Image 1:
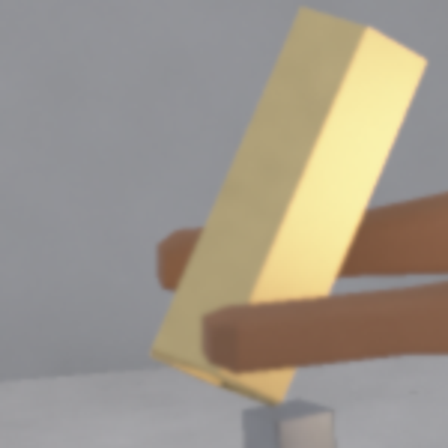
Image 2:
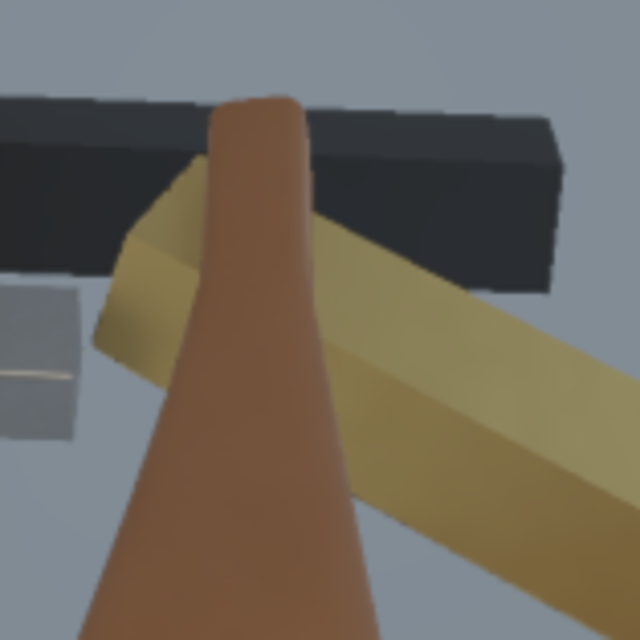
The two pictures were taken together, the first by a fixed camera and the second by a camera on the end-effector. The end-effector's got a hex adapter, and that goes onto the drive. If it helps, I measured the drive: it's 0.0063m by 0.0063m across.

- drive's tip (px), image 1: (287, 410)
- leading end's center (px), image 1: (213, 380)
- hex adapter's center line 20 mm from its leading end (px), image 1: (300, 178)
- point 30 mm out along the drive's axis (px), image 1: (272, 87)
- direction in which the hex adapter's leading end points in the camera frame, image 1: [-0.36, 0.91, -0.21]
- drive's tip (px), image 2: (76, 364)
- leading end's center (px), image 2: (159, 262)
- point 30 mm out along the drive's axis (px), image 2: (616, 385)
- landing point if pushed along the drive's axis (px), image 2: (87, 259)
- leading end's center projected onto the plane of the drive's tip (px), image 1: (216, 425)
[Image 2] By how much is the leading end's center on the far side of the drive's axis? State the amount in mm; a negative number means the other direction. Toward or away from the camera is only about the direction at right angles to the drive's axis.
4.6
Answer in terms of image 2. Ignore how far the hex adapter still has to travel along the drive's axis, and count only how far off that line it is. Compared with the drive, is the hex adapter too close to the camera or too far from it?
Too far
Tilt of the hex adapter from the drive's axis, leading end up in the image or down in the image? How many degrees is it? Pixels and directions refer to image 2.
25.0 deg up
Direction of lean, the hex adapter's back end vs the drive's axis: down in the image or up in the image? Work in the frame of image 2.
down
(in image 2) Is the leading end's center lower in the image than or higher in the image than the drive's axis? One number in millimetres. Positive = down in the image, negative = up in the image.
-5.9
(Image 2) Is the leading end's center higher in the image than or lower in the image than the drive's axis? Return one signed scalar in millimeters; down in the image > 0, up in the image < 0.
-5.9
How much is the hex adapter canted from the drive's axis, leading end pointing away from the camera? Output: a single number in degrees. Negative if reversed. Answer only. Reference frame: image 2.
19.0
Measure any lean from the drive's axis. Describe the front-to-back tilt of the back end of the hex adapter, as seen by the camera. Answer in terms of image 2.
Leaning toward the camera
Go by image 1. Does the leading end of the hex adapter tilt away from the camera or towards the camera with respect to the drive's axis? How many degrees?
18.0 deg towards
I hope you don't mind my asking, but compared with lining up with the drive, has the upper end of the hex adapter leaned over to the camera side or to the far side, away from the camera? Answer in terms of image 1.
Far side
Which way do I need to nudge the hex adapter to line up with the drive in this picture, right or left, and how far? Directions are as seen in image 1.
Right, 6.5 mm
